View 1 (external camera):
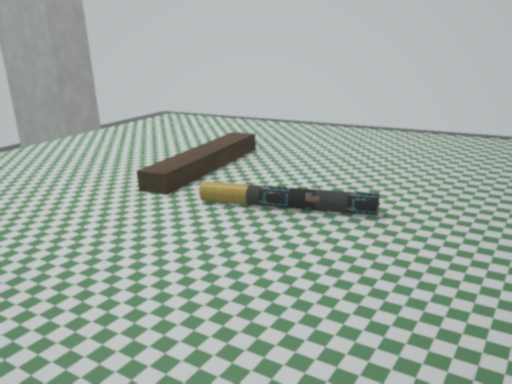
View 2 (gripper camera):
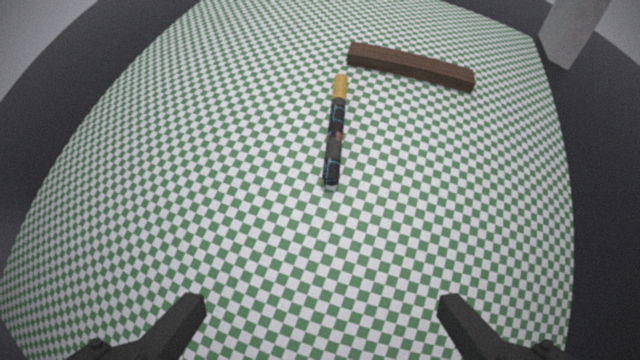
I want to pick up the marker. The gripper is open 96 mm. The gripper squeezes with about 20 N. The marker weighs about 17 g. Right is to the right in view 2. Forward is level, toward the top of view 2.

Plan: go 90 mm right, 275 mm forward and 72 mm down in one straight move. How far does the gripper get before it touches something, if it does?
All the way
